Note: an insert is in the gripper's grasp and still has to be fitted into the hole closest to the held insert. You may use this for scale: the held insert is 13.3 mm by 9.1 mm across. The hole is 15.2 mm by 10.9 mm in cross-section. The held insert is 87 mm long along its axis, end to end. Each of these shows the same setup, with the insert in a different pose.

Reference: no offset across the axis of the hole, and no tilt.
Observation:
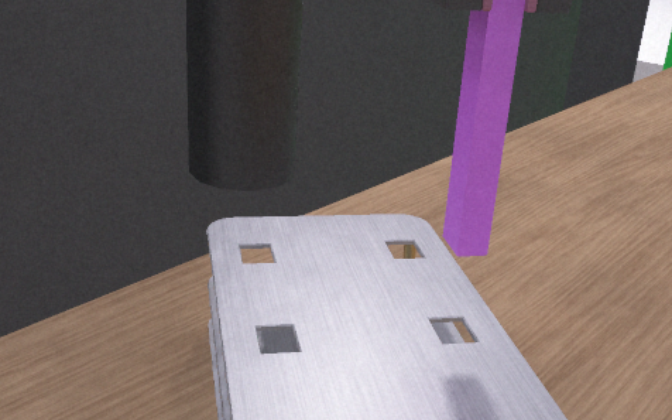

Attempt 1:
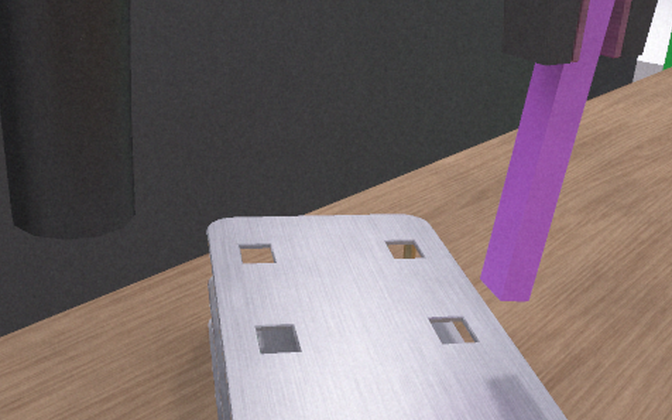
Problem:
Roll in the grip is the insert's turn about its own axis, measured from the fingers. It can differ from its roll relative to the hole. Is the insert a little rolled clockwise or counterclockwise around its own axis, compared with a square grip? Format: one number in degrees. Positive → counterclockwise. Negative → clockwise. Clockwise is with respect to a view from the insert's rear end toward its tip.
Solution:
-17
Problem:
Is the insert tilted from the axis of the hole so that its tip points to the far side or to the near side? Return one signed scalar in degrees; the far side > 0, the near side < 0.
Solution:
-3
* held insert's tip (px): (503, 291)
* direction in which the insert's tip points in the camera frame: [-0.17, 0.90, 0.41]

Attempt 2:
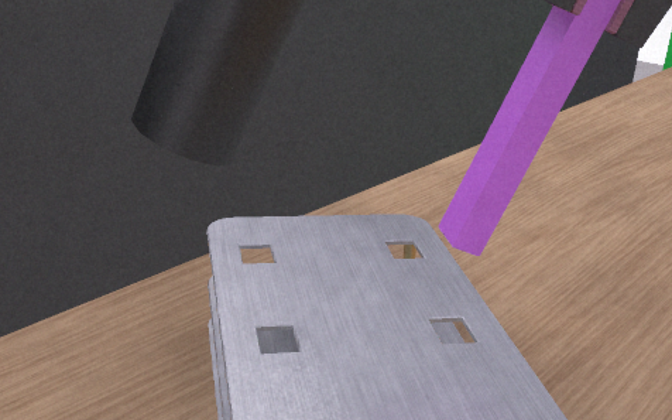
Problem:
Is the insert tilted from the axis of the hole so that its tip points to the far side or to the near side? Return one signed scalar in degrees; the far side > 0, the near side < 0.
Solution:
-8
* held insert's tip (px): (457, 242)
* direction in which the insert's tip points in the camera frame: [-0.42, 0.84, 0.34]

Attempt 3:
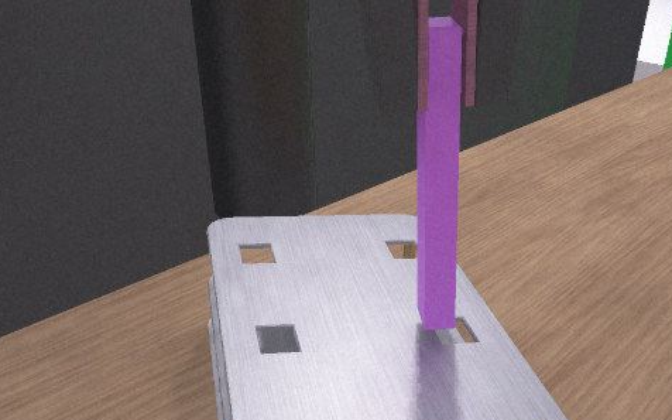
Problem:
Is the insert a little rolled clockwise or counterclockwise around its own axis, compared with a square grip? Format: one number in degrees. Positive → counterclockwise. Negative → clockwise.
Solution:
-4
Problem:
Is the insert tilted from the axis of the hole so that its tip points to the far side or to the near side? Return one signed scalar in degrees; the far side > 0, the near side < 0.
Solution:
2
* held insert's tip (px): (435, 319)
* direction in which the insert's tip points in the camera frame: [0.04, 0.88, 0.46]
